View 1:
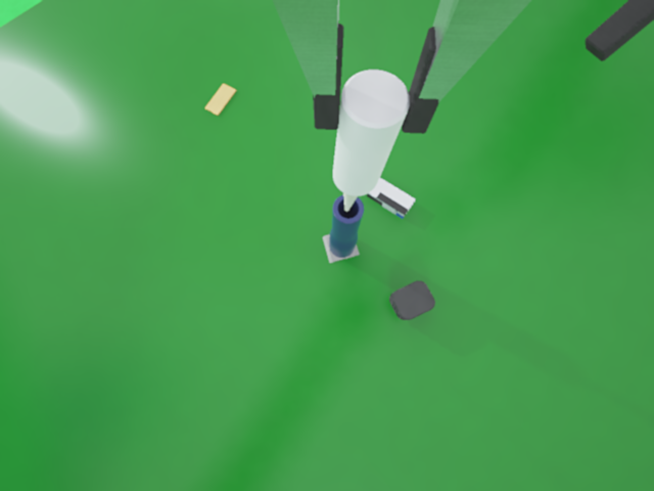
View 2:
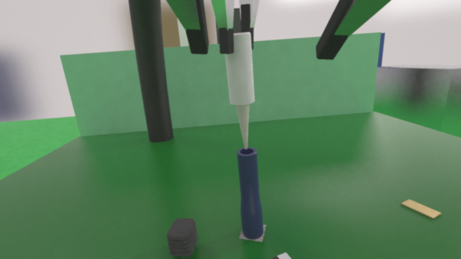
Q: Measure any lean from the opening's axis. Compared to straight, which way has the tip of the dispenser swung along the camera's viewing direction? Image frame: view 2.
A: Away from the camera
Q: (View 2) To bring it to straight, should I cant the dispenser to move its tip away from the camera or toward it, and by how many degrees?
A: Tip toward the camera, 2°
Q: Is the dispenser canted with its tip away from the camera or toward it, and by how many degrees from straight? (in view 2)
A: Tip away from the camera, 2°
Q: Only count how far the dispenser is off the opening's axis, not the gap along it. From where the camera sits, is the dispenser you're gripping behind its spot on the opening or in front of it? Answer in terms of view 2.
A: Behind
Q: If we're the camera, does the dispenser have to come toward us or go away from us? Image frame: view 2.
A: toward us
